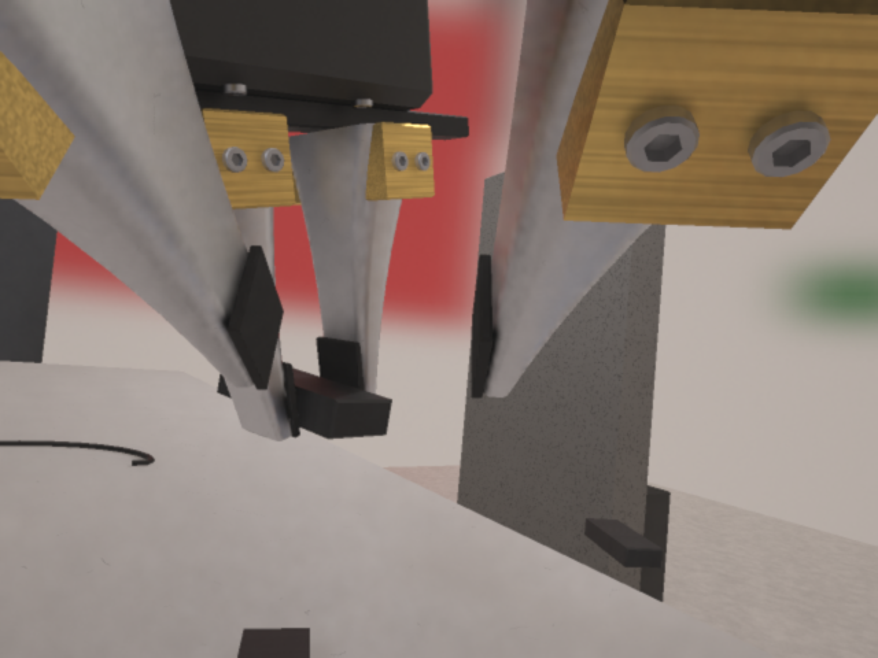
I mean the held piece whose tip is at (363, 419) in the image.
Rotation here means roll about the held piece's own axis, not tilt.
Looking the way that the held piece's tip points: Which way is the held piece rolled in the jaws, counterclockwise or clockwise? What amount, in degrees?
counterclockwise, 16.9°
